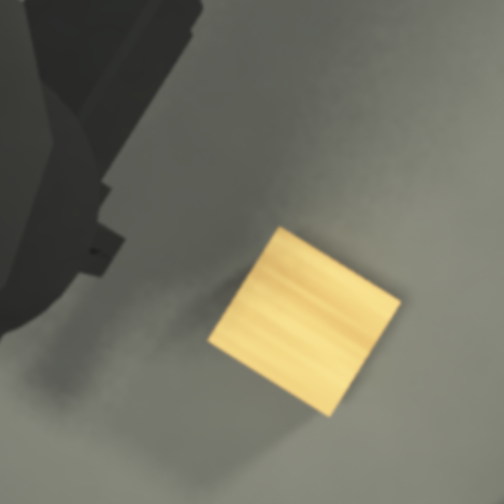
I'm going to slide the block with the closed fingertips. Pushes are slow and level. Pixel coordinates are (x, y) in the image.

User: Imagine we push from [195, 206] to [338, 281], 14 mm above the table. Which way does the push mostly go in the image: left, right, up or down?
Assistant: right

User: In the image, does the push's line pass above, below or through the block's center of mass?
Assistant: Above it

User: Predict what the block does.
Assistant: It slides, and turns clockwise by about 35° (seen from above).
